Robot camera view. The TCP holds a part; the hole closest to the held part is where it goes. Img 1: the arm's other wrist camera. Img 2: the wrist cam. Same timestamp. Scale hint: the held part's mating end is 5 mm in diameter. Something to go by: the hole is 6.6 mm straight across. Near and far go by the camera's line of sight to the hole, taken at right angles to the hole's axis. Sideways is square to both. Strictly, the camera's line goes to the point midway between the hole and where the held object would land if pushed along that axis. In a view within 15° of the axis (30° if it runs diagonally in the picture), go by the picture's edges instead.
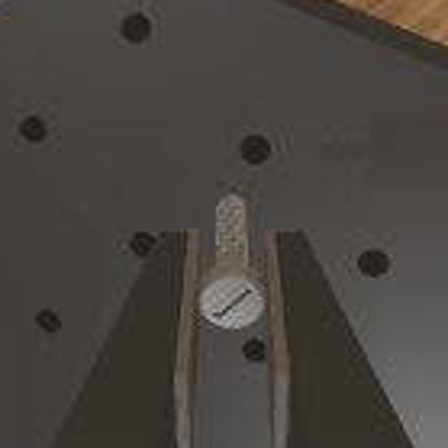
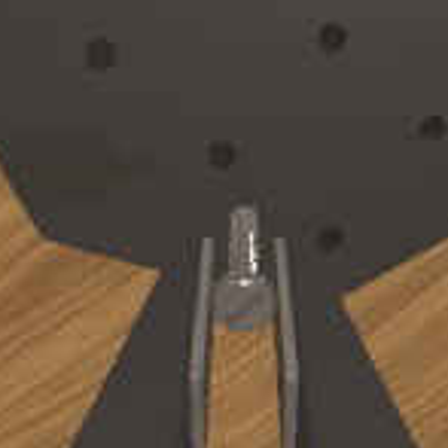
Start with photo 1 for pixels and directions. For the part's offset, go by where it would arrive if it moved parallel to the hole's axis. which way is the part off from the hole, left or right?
right
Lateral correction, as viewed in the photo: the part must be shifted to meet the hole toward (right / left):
Left
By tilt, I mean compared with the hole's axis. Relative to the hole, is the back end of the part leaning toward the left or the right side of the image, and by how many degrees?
Toward the right side, 12.5 degrees
